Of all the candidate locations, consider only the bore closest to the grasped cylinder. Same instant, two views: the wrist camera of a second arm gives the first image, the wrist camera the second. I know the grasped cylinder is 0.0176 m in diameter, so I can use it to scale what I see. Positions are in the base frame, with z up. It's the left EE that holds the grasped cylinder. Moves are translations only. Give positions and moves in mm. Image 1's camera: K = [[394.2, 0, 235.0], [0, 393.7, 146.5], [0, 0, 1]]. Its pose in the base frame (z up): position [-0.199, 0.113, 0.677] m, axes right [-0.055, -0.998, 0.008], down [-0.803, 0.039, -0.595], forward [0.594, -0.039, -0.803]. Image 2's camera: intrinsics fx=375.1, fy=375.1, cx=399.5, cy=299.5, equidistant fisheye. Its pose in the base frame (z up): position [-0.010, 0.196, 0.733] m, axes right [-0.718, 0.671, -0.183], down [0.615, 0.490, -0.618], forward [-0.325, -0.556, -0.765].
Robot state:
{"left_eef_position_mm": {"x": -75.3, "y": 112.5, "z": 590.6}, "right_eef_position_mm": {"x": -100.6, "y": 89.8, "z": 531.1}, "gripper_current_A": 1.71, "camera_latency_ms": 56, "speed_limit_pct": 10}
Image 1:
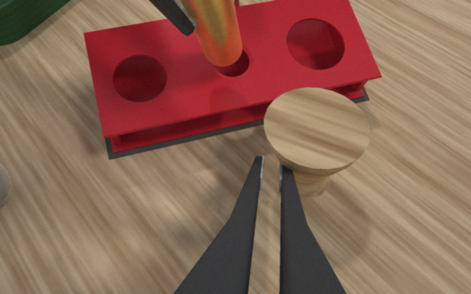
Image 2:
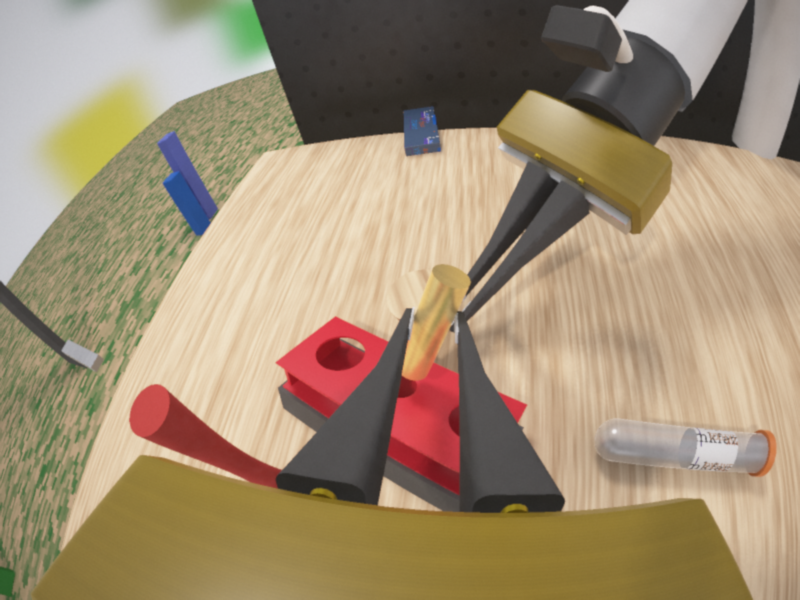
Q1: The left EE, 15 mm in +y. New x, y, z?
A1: {"x": -75.3, "y": 127.5, "z": 590.6}
